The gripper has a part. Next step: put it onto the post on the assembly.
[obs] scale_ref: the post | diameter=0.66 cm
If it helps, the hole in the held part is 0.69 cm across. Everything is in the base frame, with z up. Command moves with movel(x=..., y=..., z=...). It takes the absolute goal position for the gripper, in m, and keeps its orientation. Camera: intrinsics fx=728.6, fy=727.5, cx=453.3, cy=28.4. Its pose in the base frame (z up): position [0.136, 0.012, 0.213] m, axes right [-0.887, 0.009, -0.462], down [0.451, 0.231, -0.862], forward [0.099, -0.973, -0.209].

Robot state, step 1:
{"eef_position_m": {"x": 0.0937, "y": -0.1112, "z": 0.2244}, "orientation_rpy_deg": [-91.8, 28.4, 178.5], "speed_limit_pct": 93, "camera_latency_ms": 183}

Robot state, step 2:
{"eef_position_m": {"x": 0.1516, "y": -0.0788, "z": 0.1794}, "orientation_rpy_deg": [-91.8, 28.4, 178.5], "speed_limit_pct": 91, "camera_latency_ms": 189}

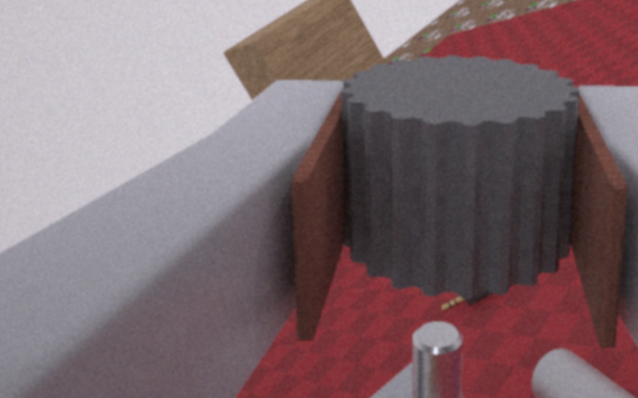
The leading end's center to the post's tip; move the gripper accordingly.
movel(x=0.1611, y=-0.0810, z=0.1666)

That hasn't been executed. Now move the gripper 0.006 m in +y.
movel(x=0.1516, y=-0.0728, z=0.1794)

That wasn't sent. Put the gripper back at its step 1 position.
movel(x=0.0937, y=-0.1112, z=0.2244)
